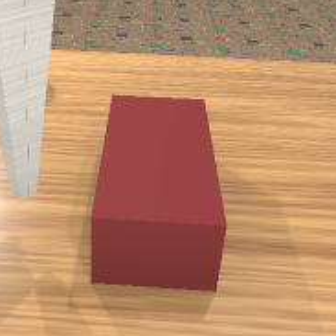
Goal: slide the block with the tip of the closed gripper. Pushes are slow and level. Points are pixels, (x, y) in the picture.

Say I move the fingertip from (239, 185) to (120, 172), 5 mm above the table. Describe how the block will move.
It slides, and turns counterclockwise by about 40° (seen from above).
